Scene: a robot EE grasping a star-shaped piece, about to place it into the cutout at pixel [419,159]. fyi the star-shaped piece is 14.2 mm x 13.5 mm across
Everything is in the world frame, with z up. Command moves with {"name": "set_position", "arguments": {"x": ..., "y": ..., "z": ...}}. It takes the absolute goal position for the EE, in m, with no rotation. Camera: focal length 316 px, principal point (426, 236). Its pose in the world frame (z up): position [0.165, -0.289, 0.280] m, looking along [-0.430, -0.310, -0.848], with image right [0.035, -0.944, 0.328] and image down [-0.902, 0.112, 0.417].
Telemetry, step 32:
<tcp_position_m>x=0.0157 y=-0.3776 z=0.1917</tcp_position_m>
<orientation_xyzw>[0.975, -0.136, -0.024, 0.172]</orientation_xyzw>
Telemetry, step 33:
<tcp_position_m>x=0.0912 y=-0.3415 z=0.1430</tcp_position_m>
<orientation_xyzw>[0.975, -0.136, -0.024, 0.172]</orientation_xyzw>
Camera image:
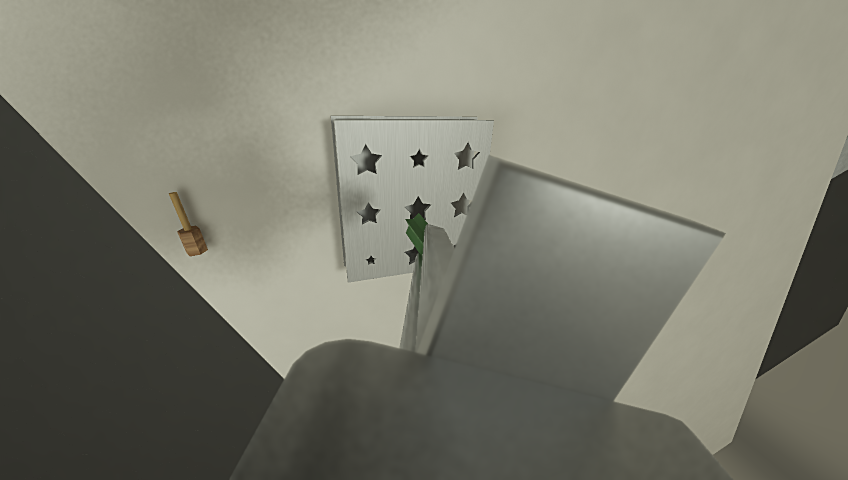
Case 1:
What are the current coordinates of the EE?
x=0.0912 y=-0.3415 z=0.1430
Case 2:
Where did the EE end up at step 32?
x=0.0157 y=-0.3776 z=0.1917
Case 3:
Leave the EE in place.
{"name": "set_position", "arguments": {"x": 0.0912, "y": -0.3415, "z": 0.1430}}
